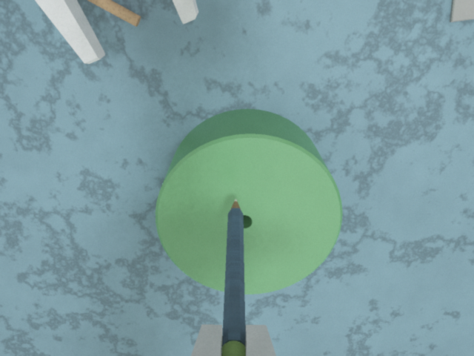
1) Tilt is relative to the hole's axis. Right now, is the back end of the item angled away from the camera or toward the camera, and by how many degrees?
Away from the camera, 3 degrees

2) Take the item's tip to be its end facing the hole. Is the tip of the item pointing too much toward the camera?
Yes

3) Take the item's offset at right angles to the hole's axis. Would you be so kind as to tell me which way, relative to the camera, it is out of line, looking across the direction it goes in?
Toward the camera

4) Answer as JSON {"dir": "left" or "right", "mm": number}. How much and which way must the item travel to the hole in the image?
{"dir": "right", "mm": 4.7}

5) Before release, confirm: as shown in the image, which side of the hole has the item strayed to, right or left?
Left

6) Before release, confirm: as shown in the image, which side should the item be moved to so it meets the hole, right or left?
Right
